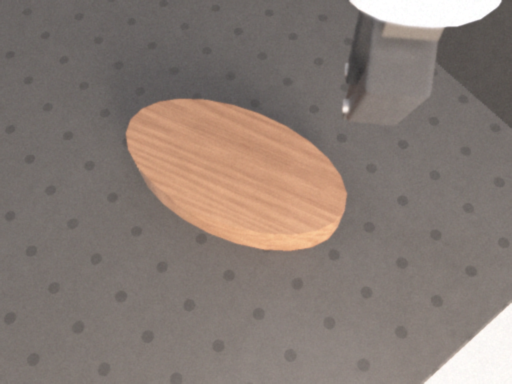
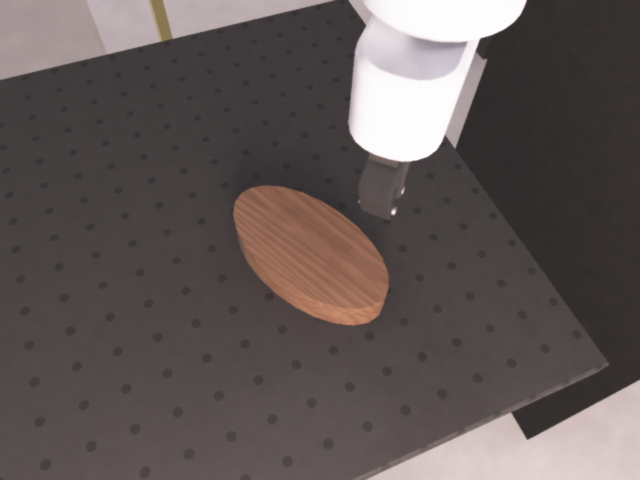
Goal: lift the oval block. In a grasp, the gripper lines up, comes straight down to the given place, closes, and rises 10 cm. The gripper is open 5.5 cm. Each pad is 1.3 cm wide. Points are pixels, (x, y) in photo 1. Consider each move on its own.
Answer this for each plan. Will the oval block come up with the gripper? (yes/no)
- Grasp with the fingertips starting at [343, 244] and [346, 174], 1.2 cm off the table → no
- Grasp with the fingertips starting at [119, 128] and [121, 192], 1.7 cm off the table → no
